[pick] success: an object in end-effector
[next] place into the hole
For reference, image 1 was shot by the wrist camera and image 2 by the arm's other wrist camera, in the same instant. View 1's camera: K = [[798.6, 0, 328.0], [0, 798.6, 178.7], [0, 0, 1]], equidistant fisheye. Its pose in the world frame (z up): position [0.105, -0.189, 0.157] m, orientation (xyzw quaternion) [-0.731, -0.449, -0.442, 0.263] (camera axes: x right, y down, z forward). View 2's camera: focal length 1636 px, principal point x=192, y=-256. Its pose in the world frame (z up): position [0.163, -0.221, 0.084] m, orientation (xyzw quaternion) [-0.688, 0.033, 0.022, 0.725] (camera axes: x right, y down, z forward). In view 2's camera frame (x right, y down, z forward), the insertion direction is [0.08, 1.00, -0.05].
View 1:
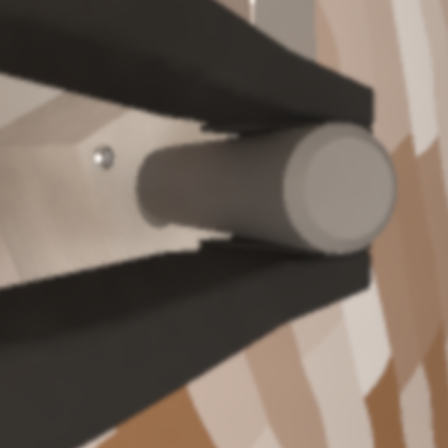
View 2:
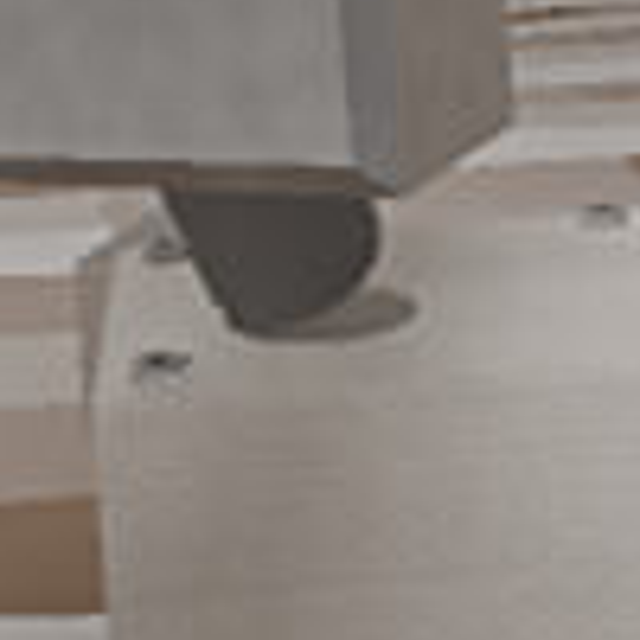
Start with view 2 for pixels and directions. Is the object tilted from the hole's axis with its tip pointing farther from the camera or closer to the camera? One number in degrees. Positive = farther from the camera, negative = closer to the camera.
31

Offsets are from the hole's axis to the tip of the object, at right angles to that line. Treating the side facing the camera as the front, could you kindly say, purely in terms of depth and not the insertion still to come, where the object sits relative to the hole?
In front of it

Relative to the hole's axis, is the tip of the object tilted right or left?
Right

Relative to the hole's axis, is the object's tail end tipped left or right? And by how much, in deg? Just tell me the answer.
Left, 14°
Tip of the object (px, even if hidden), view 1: x=172, y=184
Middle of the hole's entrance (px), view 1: x=161, y=188
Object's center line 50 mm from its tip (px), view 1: x=258, y=186
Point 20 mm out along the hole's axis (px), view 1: x=231, y=190
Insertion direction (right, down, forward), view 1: [-0.88, -0.01, 0.47]
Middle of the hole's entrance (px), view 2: x=320, y=312
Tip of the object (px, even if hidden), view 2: x=297, y=263
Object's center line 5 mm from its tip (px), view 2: x=281, y=226
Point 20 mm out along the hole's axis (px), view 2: x=303, y=98
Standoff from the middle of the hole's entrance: 5.1 mm
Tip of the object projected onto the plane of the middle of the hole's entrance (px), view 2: x=301, y=319
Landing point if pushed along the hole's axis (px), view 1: x=154, y=184
